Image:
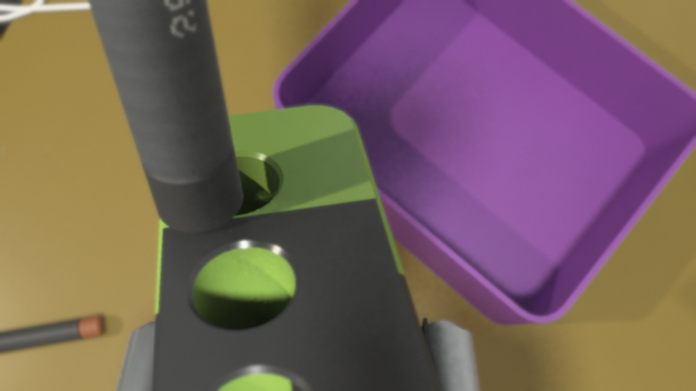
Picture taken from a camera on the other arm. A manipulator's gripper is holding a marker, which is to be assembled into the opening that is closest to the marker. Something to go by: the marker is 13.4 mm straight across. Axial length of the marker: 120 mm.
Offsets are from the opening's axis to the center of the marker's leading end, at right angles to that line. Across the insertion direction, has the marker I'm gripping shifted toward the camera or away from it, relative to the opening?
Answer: It has shifted toward the camera.
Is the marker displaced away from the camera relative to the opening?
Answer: No
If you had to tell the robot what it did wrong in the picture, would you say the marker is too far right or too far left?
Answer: I'd say it's too far left.
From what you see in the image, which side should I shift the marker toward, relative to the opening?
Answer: The right
